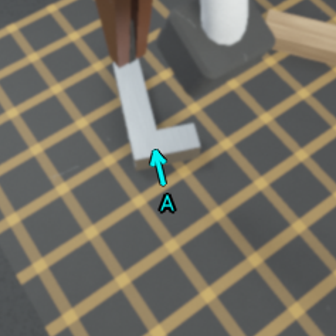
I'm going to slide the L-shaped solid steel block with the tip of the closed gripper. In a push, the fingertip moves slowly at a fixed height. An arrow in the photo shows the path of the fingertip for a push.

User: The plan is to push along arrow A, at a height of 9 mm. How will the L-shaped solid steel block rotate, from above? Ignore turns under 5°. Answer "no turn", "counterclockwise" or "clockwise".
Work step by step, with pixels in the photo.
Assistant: The push goes from [163, 183] to [155, 152].
In the photo, it goes mostly up.
The center of mass is at [146, 119].
The push's line passes through the center of mass.
Pushing up, through the center of mass, slides it with almost no turn.
Answer: no turn
